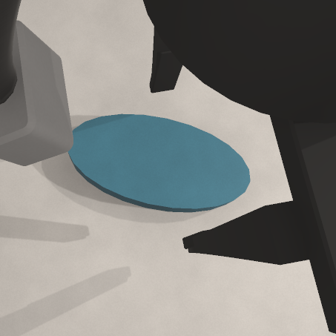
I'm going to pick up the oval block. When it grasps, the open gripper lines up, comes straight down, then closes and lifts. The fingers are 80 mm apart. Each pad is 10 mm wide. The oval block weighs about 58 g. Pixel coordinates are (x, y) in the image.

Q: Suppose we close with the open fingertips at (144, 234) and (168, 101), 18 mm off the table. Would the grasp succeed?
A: No
